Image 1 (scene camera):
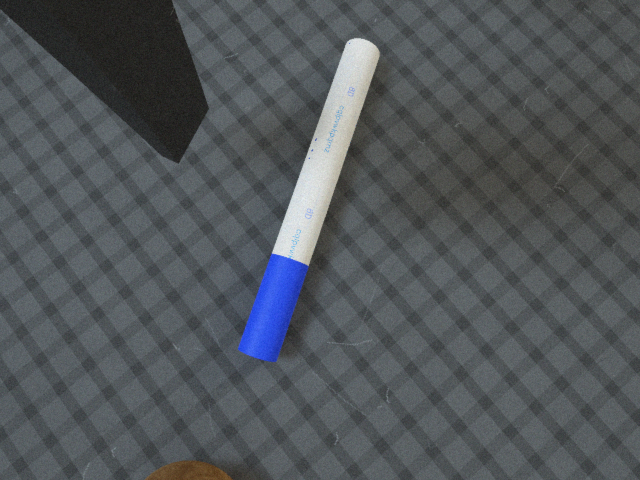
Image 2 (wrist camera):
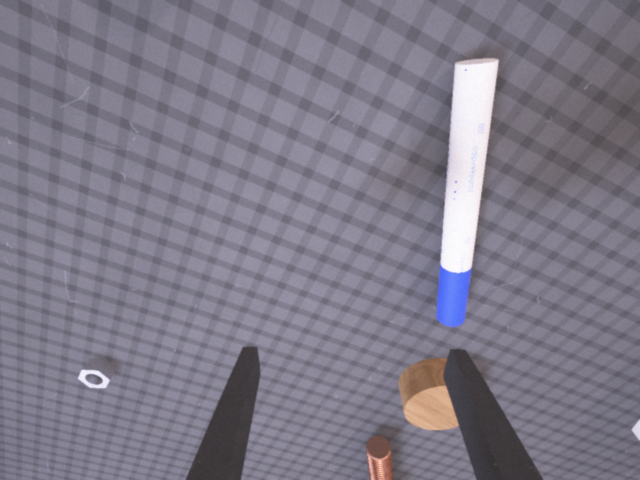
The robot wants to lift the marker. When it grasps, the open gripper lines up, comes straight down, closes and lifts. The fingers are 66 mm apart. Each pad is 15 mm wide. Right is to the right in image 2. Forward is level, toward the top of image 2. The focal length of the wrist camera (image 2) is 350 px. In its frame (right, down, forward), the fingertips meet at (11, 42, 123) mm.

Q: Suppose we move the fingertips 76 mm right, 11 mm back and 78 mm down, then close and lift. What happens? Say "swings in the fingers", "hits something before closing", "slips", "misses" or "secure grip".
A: secure grip

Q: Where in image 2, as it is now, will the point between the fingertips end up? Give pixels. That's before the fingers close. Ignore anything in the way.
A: (478, 260)

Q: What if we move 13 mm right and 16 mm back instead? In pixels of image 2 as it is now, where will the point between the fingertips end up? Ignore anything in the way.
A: (385, 388)

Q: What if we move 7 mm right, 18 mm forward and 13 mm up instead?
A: (383, 355)
